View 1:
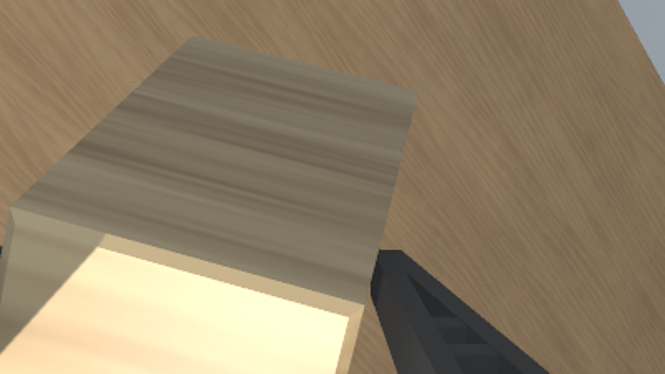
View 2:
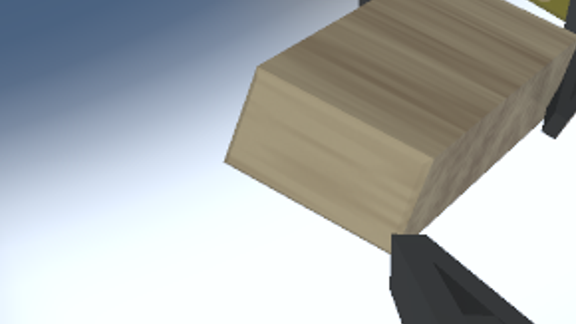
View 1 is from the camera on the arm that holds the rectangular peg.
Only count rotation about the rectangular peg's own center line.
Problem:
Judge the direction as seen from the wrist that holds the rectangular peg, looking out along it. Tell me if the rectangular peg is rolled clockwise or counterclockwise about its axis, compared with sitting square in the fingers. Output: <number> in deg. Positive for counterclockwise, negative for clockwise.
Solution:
-11

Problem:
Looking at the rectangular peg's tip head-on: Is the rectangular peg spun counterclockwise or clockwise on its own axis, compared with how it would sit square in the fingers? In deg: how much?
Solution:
counterclockwise, 11°

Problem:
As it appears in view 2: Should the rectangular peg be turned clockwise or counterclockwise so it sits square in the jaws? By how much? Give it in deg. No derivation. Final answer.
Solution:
clockwise, 11°

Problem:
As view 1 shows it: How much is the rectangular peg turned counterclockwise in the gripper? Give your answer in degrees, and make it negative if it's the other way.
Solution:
-11
